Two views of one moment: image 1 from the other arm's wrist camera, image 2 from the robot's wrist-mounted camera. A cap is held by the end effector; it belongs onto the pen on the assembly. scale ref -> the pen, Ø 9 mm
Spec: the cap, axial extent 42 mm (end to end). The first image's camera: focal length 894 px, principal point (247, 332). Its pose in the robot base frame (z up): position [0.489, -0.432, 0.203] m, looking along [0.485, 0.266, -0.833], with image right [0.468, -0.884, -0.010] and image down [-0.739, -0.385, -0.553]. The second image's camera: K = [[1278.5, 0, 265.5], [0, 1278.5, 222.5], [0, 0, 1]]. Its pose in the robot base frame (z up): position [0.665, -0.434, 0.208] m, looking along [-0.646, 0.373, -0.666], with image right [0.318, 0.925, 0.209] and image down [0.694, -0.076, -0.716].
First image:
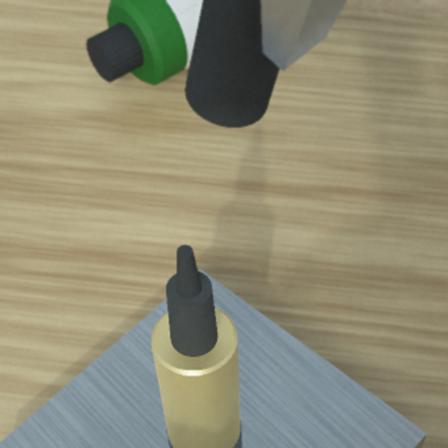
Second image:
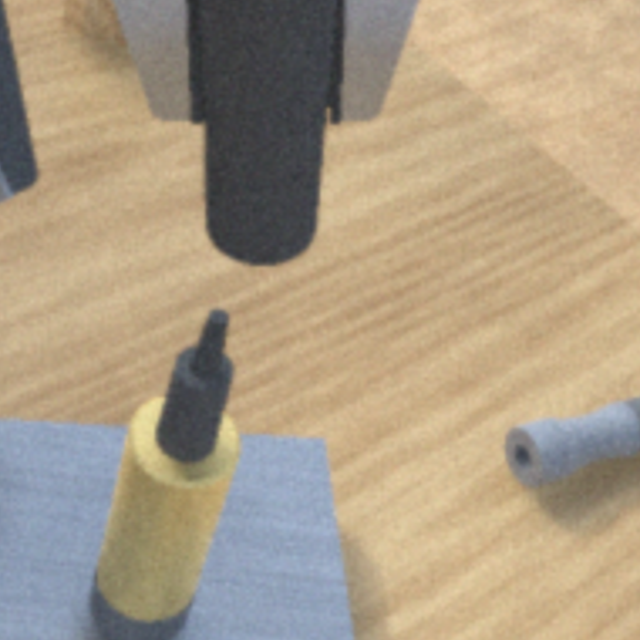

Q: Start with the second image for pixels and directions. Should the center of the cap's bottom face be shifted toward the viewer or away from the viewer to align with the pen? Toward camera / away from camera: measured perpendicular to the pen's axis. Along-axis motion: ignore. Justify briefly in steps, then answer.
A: The second image: leading end at (261, 224), pen at (219, 316)
The first image: leading end at (226, 97), pen at (184, 251)
Let g be the gap along the axis, d the offset away from the second image's camera, and s the offset to the right in the second image
s ≈ 1.8 mm
In the second image it looks 10.9 mm out along the axis: 0.69 g + 0.72 d - 0.01 s = 10.9
In the first image it looks 21.3 mm out along the axis: 0.63 g - 0.34 d + 0.7 s = 21.3
Solving: g = 26.4 mm, d = -10.1 mm
Answer: Away

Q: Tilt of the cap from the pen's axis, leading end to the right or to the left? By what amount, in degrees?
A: 9 degrees right

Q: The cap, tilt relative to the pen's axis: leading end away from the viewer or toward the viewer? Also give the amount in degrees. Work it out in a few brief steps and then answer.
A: If it were straight, the cap would be seen about 48° from end-on
It's seen about 40° from end-on
Its upper end leans 48 - 40 = 8° toward the viewer, so its leading end points away from the viewer
Answer: 8 degrees away
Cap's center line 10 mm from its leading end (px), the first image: (240, 43)
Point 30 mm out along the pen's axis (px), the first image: (169, 112)
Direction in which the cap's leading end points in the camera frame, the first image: [-0.20, 0.50, 0.84]
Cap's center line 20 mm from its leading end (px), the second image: (265, 91)
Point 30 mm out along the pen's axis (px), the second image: (268, 139)
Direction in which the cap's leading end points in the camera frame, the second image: [-0.02, 0.64, 0.76]
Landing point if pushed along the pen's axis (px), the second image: (216, 378)
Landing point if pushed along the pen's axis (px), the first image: (231, 218)

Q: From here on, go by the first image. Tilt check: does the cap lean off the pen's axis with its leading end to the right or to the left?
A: Left

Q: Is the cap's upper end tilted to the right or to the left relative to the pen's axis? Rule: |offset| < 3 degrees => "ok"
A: Right

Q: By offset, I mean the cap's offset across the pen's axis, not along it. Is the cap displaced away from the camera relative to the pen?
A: Yes

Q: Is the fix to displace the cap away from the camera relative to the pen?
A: No
